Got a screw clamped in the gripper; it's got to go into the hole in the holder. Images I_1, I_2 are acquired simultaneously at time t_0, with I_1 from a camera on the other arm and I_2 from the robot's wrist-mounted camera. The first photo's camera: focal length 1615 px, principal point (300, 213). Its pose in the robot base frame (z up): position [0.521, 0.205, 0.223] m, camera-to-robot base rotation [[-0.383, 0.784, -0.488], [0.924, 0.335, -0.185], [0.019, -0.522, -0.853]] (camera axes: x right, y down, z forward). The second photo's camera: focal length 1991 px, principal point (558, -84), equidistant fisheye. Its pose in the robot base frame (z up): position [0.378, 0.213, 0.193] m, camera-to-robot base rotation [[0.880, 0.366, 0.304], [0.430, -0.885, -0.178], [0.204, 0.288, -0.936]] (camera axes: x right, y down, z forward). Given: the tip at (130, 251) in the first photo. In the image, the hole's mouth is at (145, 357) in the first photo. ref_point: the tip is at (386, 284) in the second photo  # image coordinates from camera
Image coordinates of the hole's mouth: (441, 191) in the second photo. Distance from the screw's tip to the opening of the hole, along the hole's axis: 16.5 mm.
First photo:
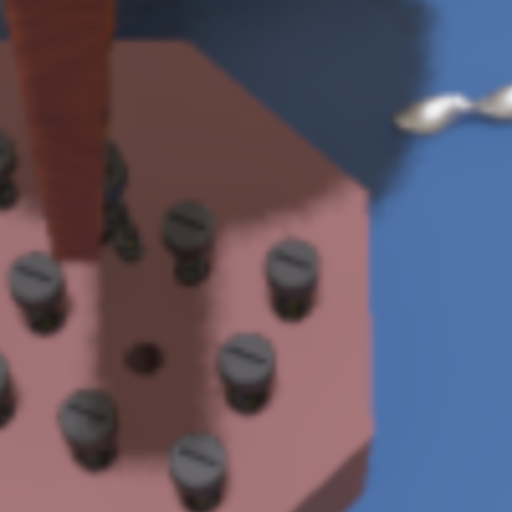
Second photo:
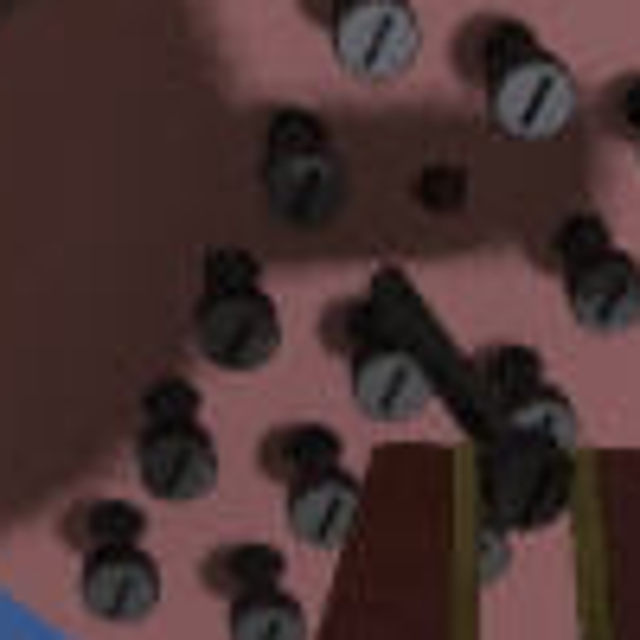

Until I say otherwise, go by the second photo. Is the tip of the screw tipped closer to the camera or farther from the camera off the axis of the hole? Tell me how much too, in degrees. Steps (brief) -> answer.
Tip at (386, 284)
30 mm back along its center line: (521, 474)
If it were straight, that would be at (437, 465)
The difference has a component of 40.2 px farther from the camera
At about 10.89 px/mm, that's 40.2 / 10.89 = 3.7 mm
Its rear end leans asin(3.7 / 30) = 7° that way, so its tip points closer to the camera
Final answer: closer, 7 deg
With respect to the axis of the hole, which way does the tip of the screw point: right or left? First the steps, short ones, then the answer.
Tip at (386, 284)
30 mm back along its center line: (521, 474)
If it were straight, that would be at (437, 465)
The difference has a component of 76.9 px right
At about 13.26 px/mm, that's 76.9 / 13.26 = 5.8 mm
Its rear end leans asin(5.8 / 30) = 11° that way, so its tip points left
Final answer: left
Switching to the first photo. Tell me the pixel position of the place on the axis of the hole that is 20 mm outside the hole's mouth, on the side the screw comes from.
(135, 287)
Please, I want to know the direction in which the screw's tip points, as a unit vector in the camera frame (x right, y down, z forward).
[0.04, 0.32, 0.95]
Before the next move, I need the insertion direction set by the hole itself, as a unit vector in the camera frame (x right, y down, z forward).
[-0.02, 0.52, 0.85]
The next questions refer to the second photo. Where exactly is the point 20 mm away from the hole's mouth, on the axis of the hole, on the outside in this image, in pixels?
(476, 286)
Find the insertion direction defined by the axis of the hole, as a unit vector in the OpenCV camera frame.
[-0.20, -0.29, 0.94]
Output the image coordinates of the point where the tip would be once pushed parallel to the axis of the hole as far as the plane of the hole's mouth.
(364, 205)
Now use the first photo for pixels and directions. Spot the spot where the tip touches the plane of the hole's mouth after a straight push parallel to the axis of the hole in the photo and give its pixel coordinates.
(139, 309)
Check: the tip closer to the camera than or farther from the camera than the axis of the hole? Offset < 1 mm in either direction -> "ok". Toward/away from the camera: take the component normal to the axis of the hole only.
farther
